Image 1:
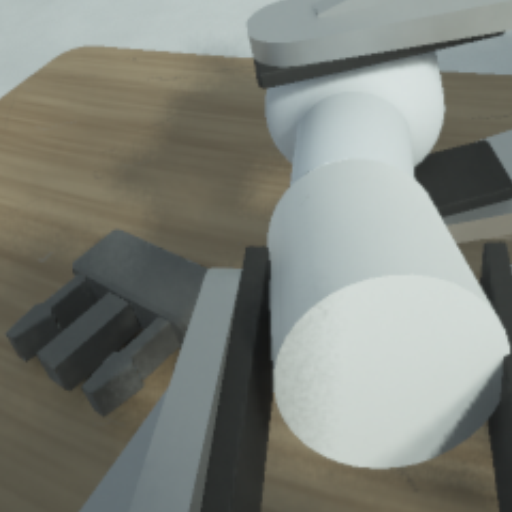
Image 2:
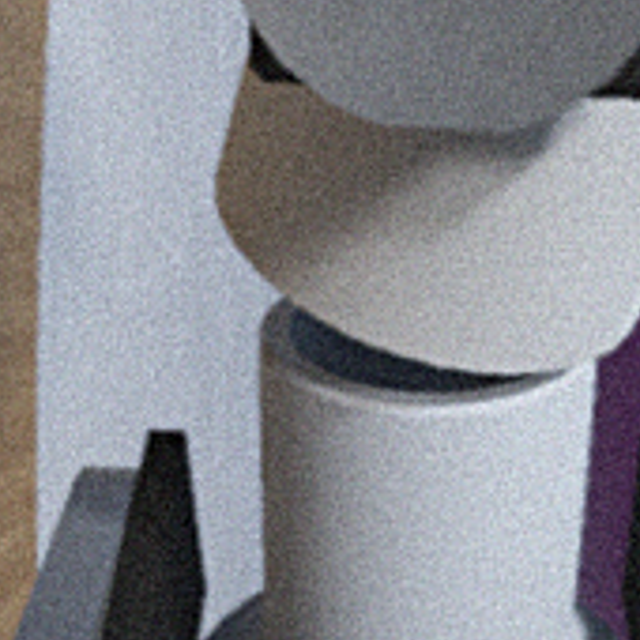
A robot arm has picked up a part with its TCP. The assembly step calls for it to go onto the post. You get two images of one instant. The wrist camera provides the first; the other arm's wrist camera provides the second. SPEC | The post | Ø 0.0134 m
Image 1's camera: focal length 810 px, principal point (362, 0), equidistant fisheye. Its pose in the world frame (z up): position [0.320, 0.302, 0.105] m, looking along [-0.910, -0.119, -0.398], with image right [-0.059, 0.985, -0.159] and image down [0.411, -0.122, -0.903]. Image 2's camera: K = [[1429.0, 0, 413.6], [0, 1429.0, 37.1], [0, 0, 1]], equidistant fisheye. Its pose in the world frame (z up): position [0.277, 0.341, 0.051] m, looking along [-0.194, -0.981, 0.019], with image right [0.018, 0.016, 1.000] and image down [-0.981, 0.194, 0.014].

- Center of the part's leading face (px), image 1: (354, 238)
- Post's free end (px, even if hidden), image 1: (352, 213)
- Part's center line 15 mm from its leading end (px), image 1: (374, 311)
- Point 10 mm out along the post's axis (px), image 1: (350, 279)
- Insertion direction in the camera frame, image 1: [0.00, -0.40, 0.92]
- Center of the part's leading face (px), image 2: (429, 235)
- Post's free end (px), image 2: (427, 327)
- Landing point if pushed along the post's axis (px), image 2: (426, 329)
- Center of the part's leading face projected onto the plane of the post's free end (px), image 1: (354, 213)

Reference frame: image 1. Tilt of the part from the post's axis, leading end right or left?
Left

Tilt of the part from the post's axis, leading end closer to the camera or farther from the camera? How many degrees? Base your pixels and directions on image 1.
16° farther

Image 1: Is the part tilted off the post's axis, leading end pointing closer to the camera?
No

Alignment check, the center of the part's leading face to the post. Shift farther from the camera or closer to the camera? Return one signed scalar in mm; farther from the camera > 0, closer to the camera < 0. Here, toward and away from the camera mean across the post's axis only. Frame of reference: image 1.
0.0
